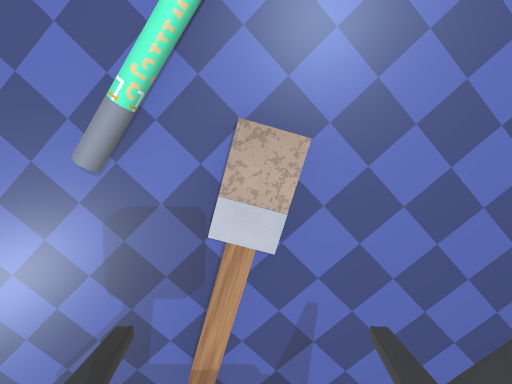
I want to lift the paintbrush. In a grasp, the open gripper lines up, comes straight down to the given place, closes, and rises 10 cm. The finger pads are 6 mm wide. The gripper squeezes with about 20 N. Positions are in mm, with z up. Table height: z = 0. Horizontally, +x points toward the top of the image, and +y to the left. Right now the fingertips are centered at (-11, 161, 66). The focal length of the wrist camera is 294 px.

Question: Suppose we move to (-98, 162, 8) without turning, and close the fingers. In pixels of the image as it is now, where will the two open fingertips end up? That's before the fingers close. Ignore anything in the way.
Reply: (179, 378) and (324, 378)

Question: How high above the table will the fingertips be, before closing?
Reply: 8 mm

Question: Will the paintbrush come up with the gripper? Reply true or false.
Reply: true
